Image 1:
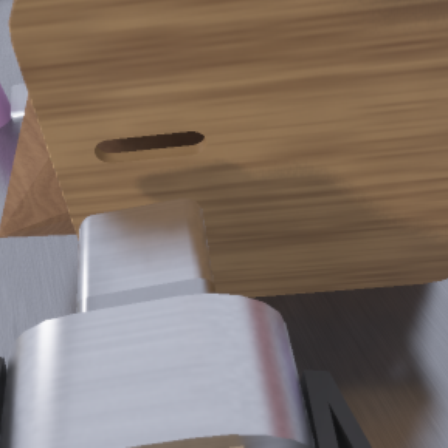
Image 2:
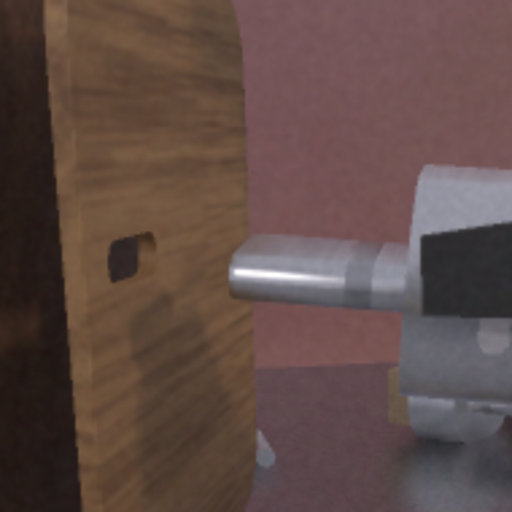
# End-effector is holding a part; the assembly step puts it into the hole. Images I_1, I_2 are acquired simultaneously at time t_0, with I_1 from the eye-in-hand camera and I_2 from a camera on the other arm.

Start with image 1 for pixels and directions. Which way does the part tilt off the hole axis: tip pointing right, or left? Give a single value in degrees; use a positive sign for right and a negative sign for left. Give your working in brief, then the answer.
Tip at [140, 216]
30 mm back along its center line: [151, 399]
If it were straight, that would be at [136, 392]
The difference has a component of 14.6 px right
At about 7.38 px/mm, that's 14.6 / 7.38 = 2.0 mm
Its rear end leans asin(2.0 / 30) = 4° that way, so its tip points left
=> -4

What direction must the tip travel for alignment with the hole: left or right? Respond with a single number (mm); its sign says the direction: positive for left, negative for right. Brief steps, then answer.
Tip at [140, 216], hole at [150, 147]
Gap along the axis ≈ 16.2 mm
Pushed straight in, it lands at [141, 151]
Its miss has a component of 8.8 px left
Scale that way ≈ 5.1 px/mm
Offset = 8.8 / 5.1 = 1.7 mm
=> -1.7

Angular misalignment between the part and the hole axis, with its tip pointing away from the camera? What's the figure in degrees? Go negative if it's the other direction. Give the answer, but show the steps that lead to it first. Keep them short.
If it were straight, the part would be seen about 50° from end-on
It's seen about 55° from end-on
Its rear end leans 55 - 50 = 5° away from the camera, so its tip points towards the camera
=> -5

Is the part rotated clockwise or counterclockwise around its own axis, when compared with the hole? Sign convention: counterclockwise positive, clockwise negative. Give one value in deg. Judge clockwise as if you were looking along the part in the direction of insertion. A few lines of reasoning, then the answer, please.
Across its tip, its midline runs from [83, 226] to [197, 205]
Matched to the hole, that would run from [82, 223] to [198, 208]
So it's rolled about 5° counterclockwise
=> 5

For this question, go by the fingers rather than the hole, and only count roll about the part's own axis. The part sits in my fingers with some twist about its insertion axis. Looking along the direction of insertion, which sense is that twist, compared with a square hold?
Counterclockwise

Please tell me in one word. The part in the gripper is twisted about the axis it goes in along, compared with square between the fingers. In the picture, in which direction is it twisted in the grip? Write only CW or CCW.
CCW
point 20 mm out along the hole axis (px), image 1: [150, 229]
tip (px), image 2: [242, 264]
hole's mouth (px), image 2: [133, 258]
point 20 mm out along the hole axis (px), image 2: [273, 256]
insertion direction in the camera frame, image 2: [-0.98, -0.03, 0.21]
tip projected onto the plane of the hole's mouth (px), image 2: [130, 266]

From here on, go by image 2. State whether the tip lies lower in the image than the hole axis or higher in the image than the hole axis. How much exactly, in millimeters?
lower, 1.0 mm

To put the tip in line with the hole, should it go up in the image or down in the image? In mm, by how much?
up, 1.0 mm
